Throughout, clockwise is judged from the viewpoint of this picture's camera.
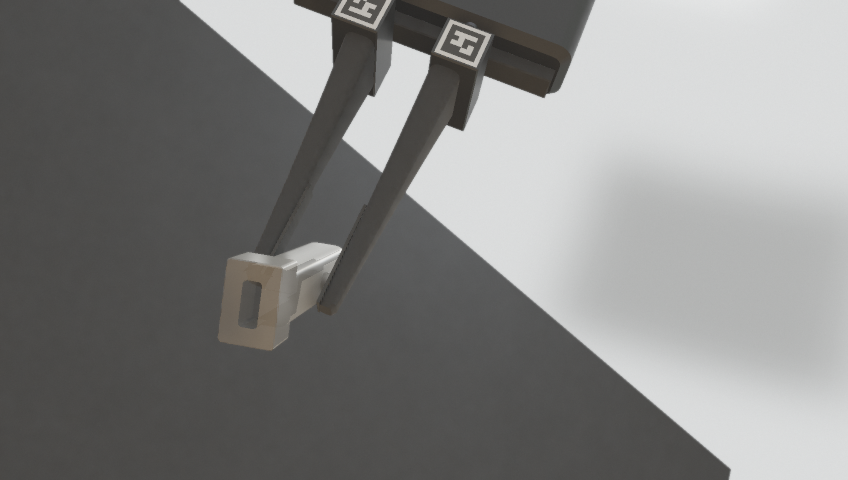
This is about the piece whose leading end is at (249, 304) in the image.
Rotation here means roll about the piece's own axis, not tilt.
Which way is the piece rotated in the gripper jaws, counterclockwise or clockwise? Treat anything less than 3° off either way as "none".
counterclockwise
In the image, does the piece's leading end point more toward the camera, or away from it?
toward
